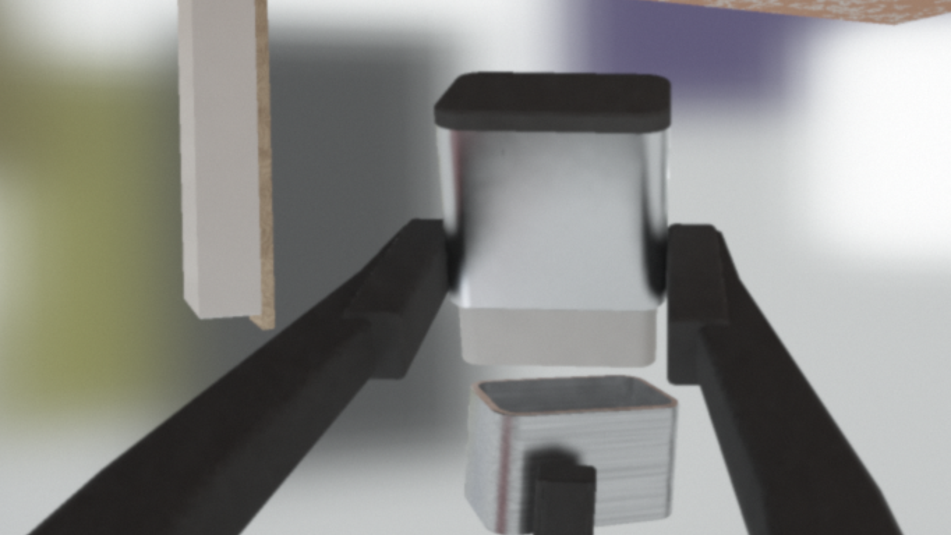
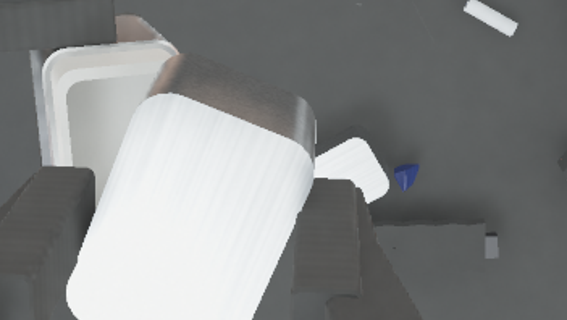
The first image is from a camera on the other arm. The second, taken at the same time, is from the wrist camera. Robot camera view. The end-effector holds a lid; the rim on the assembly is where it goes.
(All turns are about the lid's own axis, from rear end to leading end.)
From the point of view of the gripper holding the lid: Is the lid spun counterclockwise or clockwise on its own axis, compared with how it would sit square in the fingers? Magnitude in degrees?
Clockwise, 21 deg
